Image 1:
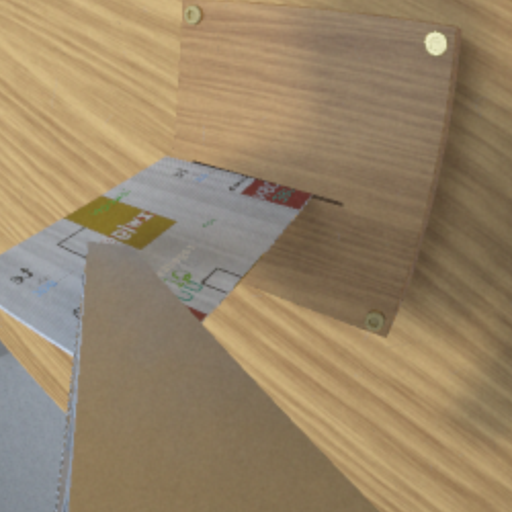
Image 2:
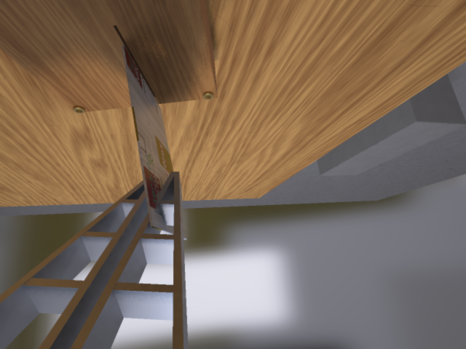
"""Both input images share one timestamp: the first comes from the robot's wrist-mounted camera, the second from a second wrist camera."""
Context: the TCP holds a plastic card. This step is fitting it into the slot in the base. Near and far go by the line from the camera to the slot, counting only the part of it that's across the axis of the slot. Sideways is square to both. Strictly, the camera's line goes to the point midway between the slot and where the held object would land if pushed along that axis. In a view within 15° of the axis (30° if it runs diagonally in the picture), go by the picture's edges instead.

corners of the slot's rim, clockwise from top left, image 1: (194, 160), (340, 201), (339, 205), (194, 164)
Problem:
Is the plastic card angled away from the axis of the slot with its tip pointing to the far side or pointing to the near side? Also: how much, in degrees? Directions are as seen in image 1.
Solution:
near side, 4.8°
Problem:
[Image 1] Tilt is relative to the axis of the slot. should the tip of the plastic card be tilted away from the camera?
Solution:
yes
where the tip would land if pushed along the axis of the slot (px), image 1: (236, 173)
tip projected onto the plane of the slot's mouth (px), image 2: (144, 79)
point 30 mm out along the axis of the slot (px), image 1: (215, 208)
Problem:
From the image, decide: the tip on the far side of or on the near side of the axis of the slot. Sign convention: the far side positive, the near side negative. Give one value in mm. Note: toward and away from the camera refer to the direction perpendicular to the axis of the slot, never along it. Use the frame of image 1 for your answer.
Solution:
7
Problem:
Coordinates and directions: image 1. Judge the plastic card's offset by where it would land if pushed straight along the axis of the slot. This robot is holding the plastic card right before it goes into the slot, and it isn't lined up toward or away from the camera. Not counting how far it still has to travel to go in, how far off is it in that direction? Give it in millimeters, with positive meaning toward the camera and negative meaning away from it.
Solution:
-7 mm
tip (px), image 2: (144, 81)
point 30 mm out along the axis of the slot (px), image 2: (138, 118)
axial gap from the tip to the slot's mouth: 2 mm
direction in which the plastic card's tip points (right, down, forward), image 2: [-0.25, -0.91, 0.32]
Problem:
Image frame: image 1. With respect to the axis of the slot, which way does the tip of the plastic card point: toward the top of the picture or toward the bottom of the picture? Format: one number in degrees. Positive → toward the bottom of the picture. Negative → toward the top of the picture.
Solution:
-8.1
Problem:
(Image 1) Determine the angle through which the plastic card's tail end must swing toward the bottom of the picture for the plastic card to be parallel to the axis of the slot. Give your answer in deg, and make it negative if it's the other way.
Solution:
-8.1
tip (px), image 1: (234, 174)
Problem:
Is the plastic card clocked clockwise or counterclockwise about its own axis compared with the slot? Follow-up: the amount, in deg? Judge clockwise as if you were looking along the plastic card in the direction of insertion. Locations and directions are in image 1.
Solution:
counterclockwise, 0.9°
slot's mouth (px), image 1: (262, 181)
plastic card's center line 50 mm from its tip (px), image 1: (139, 249)
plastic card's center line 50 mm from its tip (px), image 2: (159, 163)
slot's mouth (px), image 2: (138, 67)
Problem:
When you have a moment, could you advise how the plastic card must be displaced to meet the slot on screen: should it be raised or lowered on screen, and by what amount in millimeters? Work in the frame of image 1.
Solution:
Lowered, 6 mm
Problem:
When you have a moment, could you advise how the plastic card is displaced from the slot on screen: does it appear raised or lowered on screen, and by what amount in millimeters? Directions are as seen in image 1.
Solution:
Raised, 6 mm
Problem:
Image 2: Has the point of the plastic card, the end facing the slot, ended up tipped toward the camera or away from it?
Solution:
Away from it
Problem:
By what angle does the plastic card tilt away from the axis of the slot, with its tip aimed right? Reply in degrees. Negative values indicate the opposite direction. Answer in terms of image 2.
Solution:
-8.3
